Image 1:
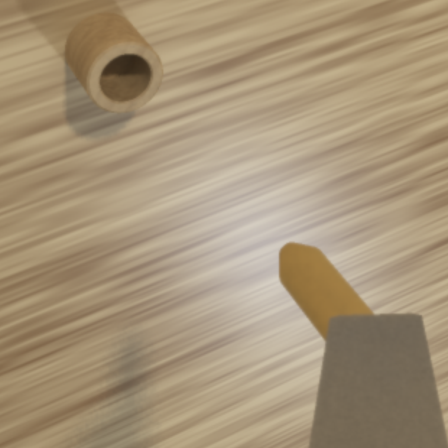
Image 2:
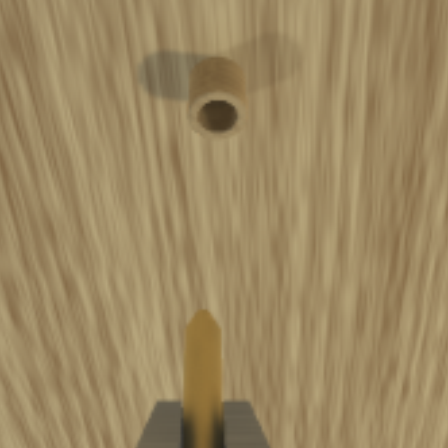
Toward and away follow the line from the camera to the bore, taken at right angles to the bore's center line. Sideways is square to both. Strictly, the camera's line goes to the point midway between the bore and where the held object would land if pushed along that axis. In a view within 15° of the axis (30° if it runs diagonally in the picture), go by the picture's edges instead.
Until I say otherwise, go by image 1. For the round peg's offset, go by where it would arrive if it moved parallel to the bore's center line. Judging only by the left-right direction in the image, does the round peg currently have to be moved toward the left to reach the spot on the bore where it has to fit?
Yes
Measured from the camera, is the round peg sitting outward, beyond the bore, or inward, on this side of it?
Outward
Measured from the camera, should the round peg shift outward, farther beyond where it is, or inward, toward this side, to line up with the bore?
Inward
